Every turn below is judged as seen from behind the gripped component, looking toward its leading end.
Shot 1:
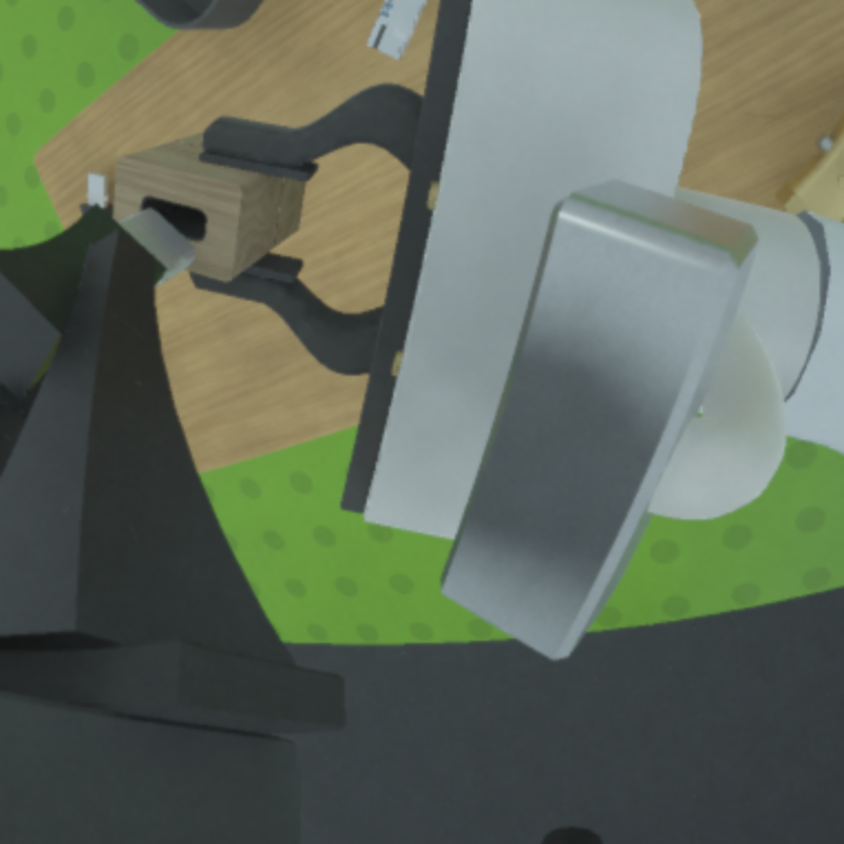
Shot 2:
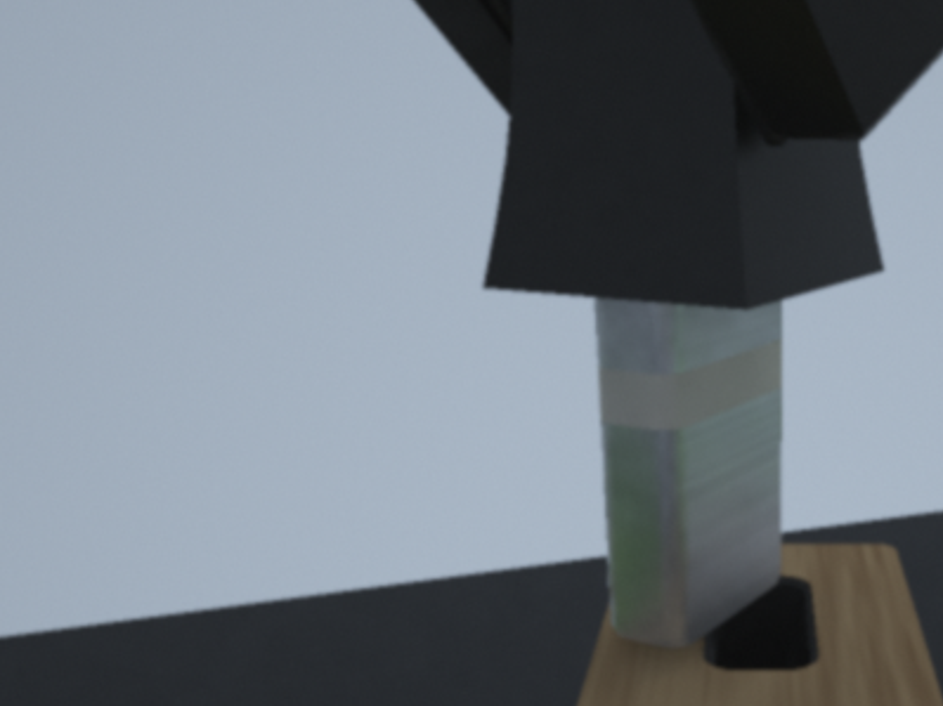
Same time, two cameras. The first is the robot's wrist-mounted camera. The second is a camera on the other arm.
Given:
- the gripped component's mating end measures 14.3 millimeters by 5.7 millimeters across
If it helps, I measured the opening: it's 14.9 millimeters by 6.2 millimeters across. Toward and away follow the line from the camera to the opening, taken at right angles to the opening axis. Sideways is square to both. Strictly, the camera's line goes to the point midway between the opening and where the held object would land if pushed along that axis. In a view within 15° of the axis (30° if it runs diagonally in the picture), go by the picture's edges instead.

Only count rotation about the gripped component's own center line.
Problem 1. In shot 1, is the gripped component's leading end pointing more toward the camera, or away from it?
Away
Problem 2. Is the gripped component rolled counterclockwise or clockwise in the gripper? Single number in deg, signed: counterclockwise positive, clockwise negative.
22
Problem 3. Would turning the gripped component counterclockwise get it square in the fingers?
No
